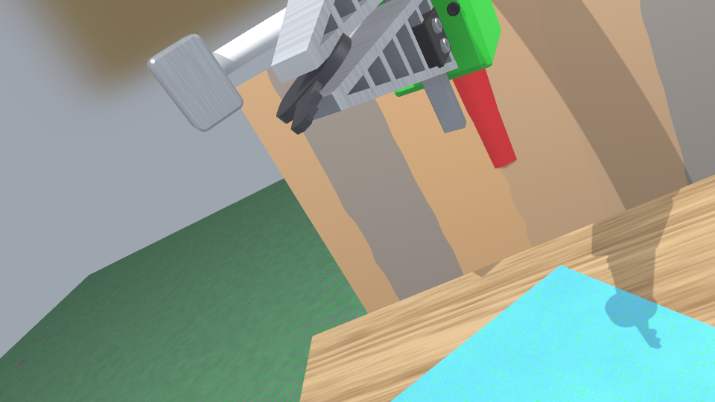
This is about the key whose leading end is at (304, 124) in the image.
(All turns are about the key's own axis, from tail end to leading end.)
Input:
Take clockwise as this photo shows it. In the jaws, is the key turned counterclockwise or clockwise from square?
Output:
counterclockwise
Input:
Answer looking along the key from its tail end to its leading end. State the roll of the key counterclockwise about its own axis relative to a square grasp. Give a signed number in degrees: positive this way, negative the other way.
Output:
-20
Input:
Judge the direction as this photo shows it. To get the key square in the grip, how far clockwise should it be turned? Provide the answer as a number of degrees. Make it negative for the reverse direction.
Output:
20
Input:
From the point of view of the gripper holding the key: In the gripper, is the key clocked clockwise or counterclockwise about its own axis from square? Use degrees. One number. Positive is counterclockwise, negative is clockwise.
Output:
-20
